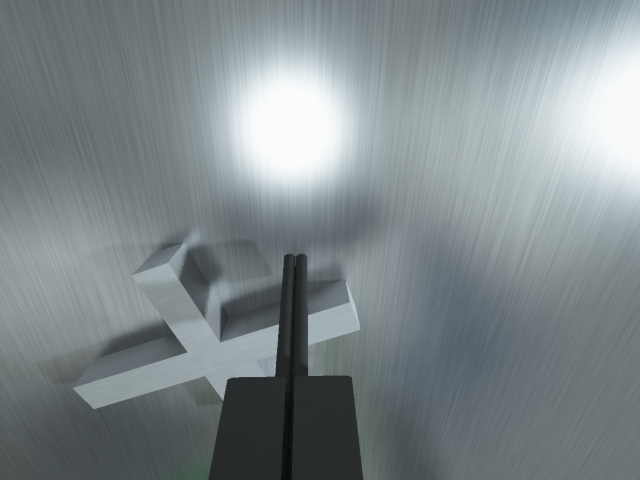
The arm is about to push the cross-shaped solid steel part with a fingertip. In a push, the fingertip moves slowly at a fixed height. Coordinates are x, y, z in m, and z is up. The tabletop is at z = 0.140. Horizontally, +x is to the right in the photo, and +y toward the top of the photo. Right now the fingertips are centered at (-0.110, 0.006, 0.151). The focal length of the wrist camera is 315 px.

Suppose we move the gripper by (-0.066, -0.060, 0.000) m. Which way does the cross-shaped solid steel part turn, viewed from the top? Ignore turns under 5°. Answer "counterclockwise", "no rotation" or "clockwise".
counterclockwise

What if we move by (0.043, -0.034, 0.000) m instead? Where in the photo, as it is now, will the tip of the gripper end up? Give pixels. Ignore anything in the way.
(392, 330)

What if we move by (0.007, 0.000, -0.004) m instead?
(313, 263)
